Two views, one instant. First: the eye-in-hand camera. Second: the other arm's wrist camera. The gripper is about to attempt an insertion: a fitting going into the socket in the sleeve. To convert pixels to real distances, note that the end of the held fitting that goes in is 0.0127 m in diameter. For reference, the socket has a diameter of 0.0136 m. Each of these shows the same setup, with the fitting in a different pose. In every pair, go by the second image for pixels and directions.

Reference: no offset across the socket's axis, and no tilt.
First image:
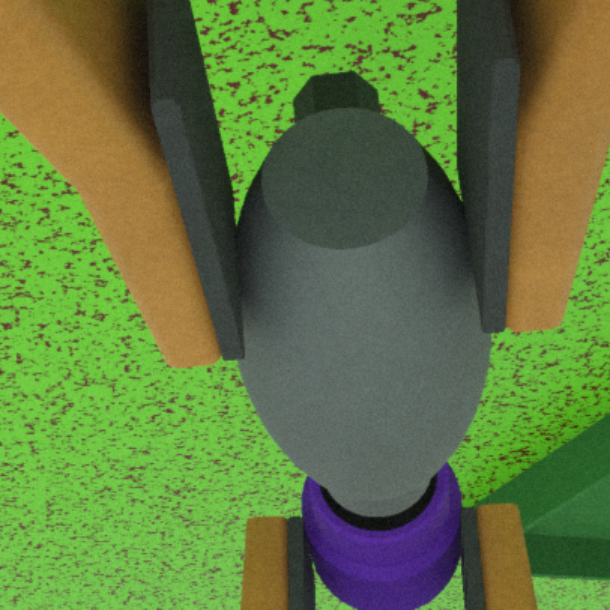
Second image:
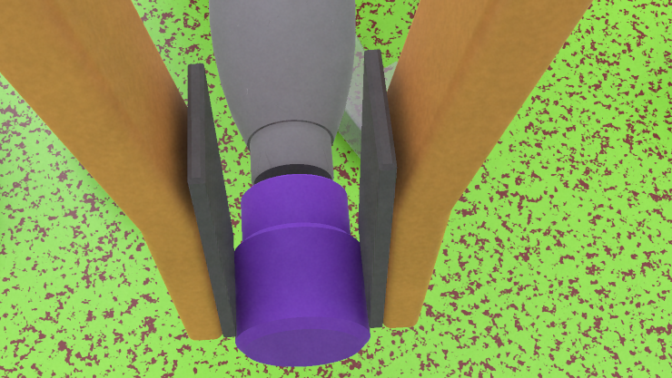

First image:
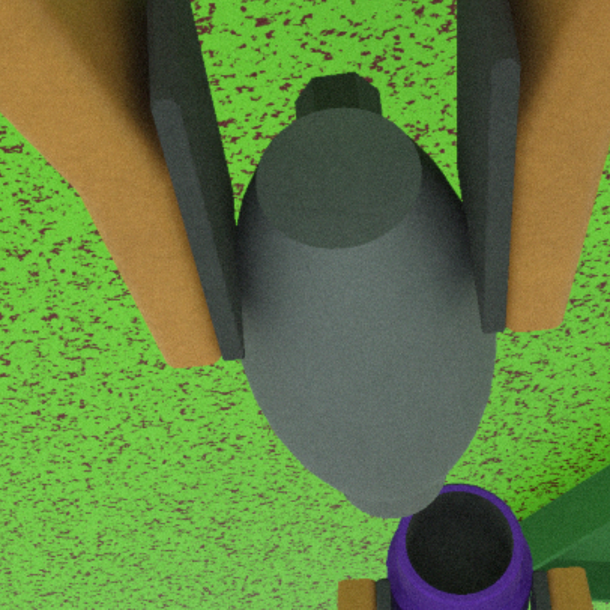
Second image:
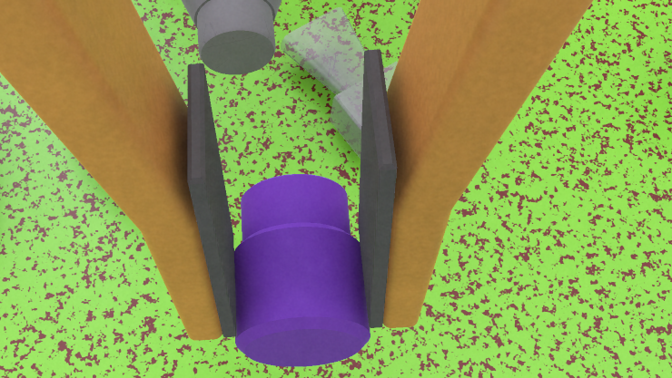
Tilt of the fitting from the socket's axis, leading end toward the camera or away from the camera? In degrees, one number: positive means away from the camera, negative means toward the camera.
0
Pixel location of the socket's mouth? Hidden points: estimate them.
[293, 198]
